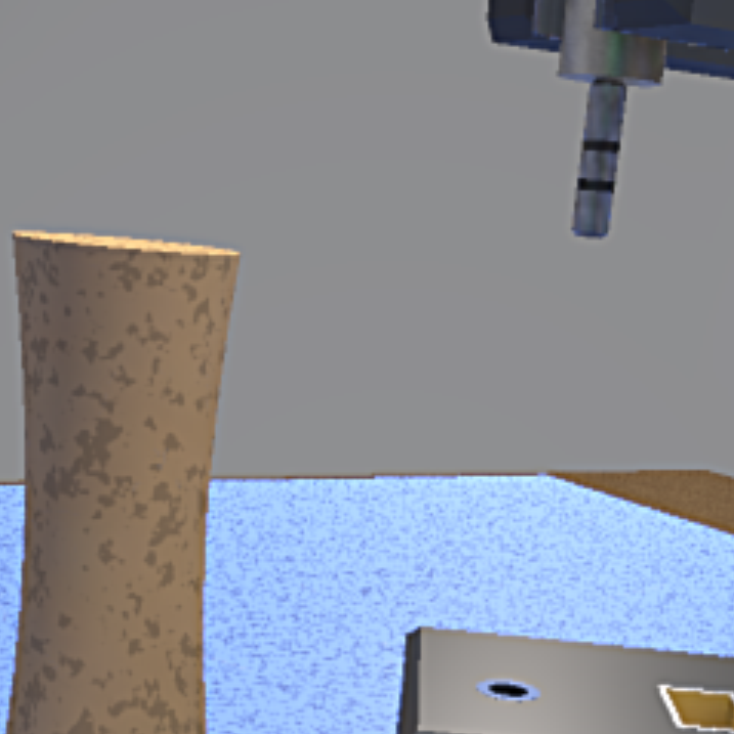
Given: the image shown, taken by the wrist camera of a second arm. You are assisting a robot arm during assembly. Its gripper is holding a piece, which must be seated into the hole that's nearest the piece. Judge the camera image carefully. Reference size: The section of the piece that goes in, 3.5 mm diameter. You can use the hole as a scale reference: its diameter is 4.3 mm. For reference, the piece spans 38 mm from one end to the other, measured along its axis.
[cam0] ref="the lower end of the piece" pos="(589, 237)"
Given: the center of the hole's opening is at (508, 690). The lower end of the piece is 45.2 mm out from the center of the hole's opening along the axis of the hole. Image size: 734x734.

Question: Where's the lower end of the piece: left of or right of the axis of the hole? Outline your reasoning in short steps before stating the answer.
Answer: Tip at (589, 237), hole at (508, 690)
Gap along the axis ≈ 45.2 mm
Pushed straight in, it lands at (531, 689)
Its miss has a component of 23.1 px right
Scale that way ≈ 9.75 px/mm
Offset = 23.1 / 9.75 = 2.4 mm
So: right

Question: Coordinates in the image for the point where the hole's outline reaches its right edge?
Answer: (529, 693)

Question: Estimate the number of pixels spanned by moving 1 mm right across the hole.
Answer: 9.8

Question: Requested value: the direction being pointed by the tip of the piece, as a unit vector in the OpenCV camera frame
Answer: [-0.09, 0.95, 0.29]

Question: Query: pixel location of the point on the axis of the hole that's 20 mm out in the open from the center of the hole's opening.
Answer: (531, 498)
